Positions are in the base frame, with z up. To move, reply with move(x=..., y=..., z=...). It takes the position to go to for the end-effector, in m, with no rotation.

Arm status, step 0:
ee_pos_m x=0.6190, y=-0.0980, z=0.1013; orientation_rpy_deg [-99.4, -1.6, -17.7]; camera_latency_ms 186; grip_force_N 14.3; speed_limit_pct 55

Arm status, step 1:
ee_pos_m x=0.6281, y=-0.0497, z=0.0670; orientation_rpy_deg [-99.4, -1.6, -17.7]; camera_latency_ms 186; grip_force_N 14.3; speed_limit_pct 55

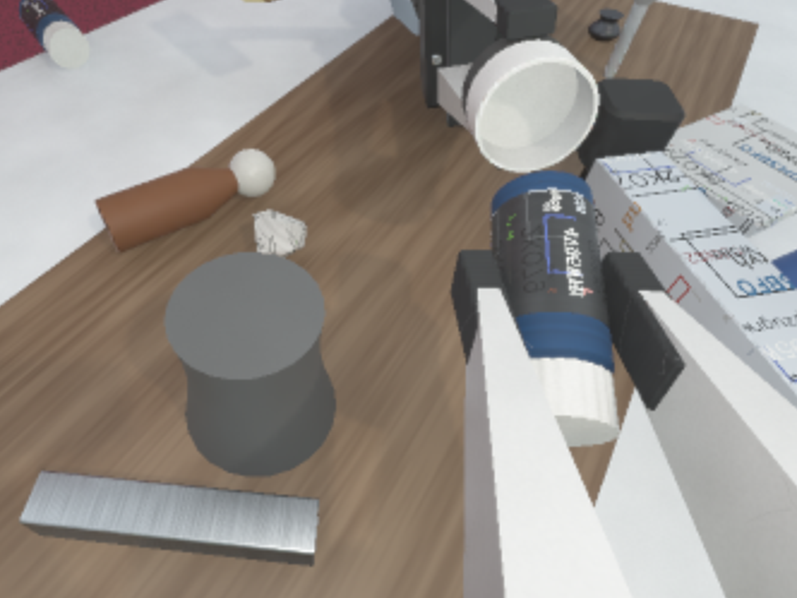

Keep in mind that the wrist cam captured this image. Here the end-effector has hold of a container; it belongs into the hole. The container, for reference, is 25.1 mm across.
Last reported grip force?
14.3 N
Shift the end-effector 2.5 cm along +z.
move(x=0.6281, y=-0.0497, z=0.0920)
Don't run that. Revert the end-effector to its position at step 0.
move(x=0.6190, y=-0.0980, z=0.1013)
